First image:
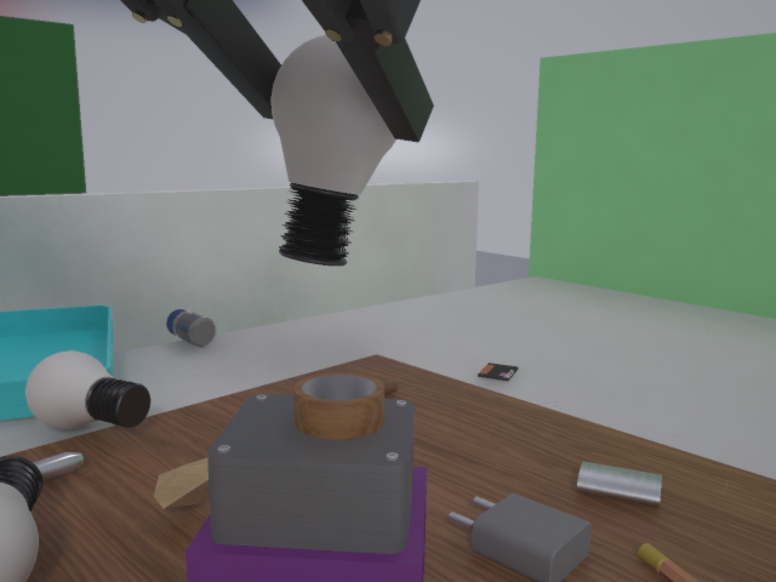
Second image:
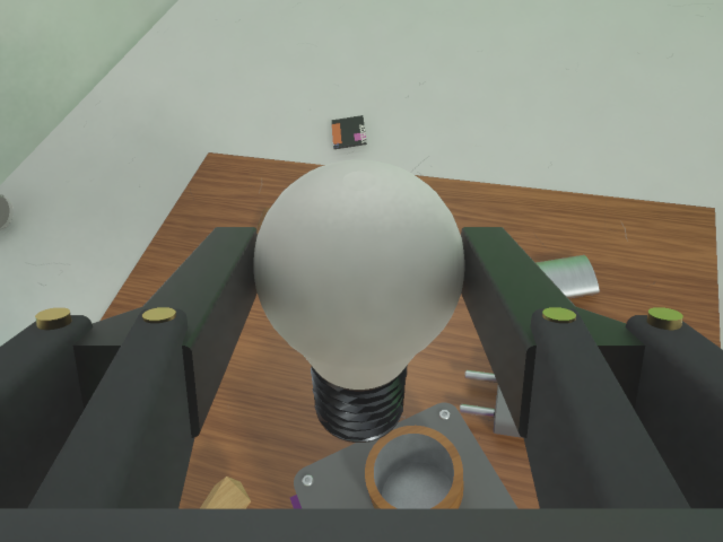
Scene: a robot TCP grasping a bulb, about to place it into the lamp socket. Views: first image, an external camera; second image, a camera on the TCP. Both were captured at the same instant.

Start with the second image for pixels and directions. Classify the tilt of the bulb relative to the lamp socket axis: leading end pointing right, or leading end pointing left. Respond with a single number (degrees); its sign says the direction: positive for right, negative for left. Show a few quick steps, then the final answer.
Leading end at (359, 405)
50 mm back along its center line: (359, 281)
If it were straight, that would be at (330, 303)
The difference has a component of 32.8 px right
At about 4.38 px/mm, that's 32.8 / 4.38 = 7.5 mm
Its top leans asin(7.5 / 50) = 9° that way, so its leading end points left
So: -9
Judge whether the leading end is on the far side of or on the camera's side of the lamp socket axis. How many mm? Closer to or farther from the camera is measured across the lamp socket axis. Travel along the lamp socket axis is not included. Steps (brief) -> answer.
The second image: leading end at (359, 405), lamp socket at (413, 471)
The first image: leading end at (312, 259), lamp socket at (339, 386)
Let g be the gap along the axis, d the offset away from the second image's camera, and s the offset to the right in the second image
s ≈ -11.9 mm
In the second image it looks 20.0 mm out along the axis: 0.37 g + 0.93 d + 0.07 s = 20.0
In the first image it looks 46.1 mm out along the axis: 0.94 g + 0.31 d - 0.13 s = 46.1
Solving: g = 46.1 mm, d = 4.1 mm
So: Far side, 4.1 mm
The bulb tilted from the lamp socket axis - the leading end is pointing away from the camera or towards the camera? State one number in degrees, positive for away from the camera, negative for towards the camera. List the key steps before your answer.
Leading end at (359, 405)
50 mm back along its center line: (359, 281)
If it were straight, that would be at (330, 303)
The difference has a component of 16.3 px away from the camera
At about 3.45 px/mm, that's 16.3 / 3.45 = 4.7 mm
Its top leans asin(4.7 / 50) = 5° that way, so its leading end points towards the camera
So: -5
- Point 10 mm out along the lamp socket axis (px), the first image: (339, 360)
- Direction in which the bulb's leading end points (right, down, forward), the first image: [-0.18, 0.97, 0.16]
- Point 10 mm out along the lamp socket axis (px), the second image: (411, 459)
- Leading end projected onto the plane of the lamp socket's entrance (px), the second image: (376, 467)
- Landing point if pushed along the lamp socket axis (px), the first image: (314, 379)
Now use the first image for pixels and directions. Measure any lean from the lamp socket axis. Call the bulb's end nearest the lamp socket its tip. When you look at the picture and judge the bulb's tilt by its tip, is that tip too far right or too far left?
The tip is too far left.
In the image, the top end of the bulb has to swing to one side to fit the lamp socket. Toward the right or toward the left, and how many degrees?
Toward the left, 10°
